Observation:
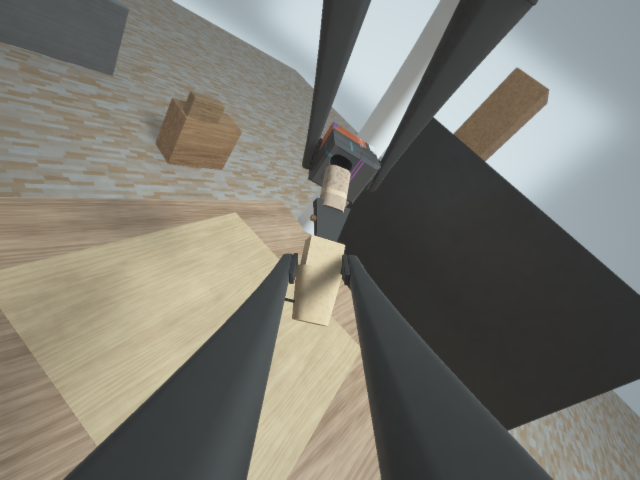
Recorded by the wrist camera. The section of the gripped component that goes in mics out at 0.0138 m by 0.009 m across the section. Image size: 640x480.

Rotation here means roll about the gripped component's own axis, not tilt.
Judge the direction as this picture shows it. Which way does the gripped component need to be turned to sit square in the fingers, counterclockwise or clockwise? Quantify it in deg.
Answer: counterclockwise, 21 degrees

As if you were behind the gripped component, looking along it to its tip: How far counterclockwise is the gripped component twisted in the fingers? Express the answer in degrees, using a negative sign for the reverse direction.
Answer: -21

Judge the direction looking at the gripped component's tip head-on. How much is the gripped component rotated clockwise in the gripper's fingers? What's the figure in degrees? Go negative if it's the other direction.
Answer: -21

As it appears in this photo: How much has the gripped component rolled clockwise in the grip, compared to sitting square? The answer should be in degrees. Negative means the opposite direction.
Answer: +21
